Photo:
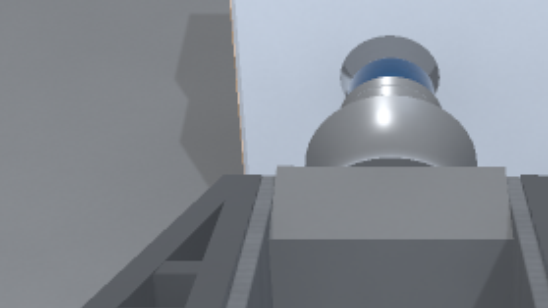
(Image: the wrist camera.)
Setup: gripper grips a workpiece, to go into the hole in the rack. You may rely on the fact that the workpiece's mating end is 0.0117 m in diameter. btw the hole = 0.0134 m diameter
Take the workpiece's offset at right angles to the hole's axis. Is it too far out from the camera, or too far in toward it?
Too far out from the camera, 2.2 mm.
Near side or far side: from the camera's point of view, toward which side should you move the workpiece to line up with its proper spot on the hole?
Near side
